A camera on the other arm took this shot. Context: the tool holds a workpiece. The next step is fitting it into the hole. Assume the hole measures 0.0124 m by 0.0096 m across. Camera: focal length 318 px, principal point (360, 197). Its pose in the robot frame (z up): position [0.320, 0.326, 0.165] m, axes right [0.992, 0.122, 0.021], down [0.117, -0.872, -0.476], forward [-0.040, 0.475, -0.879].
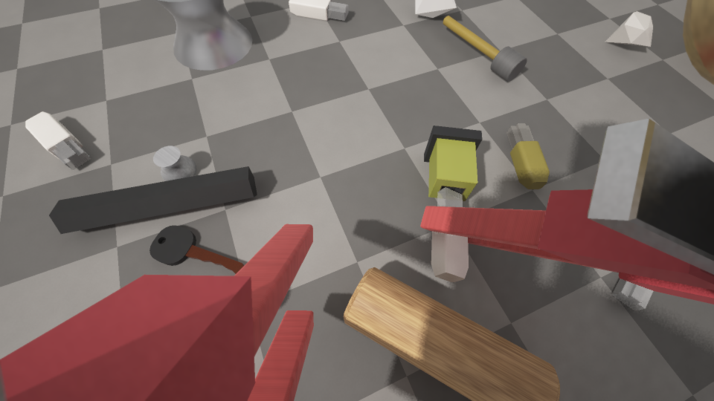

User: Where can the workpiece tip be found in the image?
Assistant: (449, 193)

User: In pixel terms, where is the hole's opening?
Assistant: (451, 190)

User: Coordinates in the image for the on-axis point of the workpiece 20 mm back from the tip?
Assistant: (449, 225)

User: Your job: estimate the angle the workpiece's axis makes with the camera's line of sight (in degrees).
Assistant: 57°

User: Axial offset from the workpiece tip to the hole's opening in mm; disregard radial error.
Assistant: 1.6 mm

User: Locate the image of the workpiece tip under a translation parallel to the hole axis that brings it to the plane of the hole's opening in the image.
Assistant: (449, 190)

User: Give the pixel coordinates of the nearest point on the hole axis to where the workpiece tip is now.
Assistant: (451, 193)

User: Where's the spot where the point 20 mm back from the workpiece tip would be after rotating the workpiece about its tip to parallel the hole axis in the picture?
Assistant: (450, 226)

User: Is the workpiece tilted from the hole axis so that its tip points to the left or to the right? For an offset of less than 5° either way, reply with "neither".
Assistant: neither

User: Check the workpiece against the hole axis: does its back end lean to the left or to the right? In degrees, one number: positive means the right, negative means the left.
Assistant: -1

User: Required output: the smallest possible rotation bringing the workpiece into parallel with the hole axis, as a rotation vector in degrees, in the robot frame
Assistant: [3, 0, 2]

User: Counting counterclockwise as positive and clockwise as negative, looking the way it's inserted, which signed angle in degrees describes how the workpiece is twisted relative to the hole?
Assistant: -25°

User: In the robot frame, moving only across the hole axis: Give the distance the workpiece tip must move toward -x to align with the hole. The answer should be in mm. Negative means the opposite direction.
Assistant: -1.0

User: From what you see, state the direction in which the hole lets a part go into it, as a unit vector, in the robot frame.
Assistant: [0.00, 1.00, 0.00]
